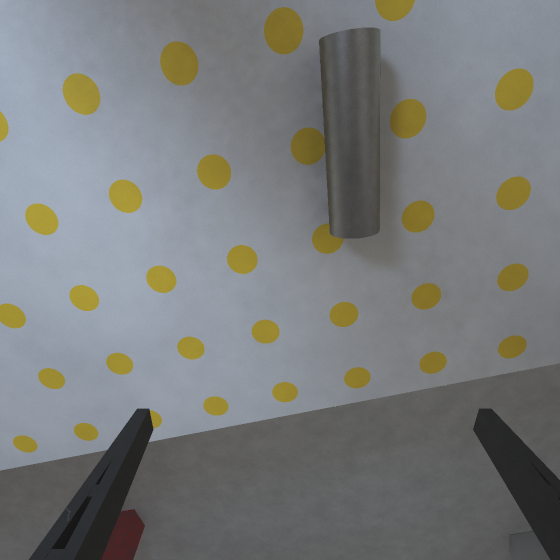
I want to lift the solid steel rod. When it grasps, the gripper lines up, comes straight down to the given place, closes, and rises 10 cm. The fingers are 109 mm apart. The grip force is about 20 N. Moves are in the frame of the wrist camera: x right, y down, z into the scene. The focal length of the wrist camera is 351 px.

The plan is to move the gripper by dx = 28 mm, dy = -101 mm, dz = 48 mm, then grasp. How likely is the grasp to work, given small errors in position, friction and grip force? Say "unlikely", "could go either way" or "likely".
could go either way

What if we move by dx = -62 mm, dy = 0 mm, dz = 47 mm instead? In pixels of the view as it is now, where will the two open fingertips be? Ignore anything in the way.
[57, 379] and [288, 379]

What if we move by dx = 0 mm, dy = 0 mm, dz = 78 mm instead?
[202, 363] and [397, 363]

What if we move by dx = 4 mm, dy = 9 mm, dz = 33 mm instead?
[188, 409] and [442, 409]

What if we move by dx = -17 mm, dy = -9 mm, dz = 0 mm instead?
[101, 392] and [425, 392]
